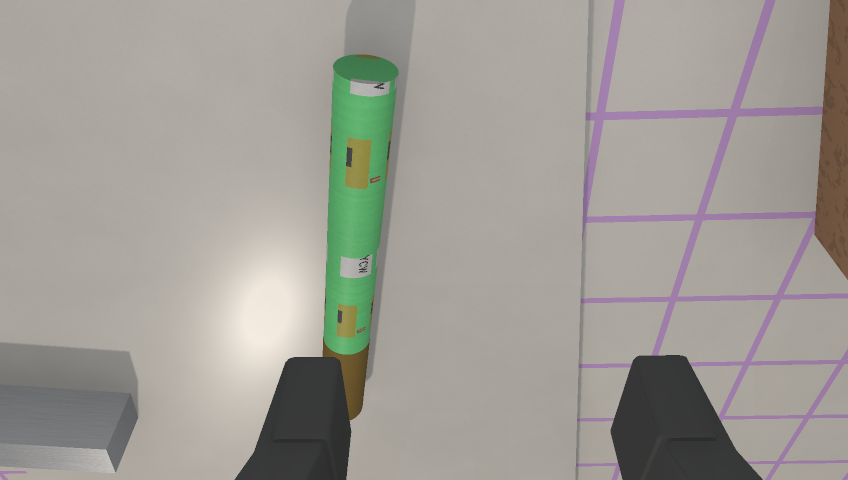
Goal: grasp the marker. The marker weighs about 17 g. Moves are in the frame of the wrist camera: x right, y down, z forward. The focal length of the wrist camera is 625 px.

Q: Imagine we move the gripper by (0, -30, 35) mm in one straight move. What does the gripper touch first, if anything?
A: Nothing
